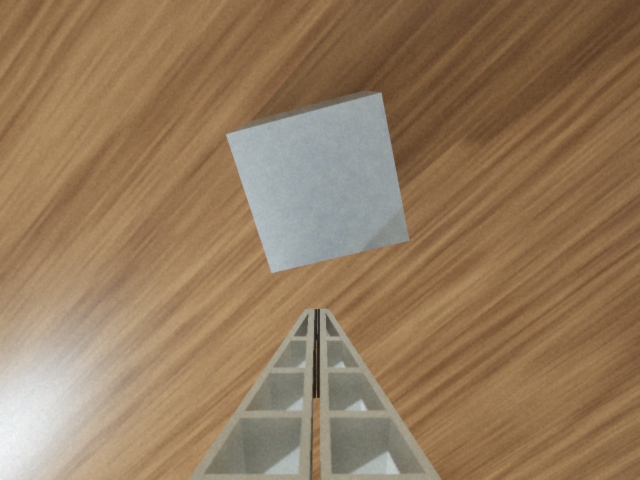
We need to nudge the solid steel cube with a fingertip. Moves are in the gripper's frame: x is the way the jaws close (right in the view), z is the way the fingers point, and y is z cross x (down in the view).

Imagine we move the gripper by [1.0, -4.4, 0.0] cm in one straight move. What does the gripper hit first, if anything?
The solid steel cube
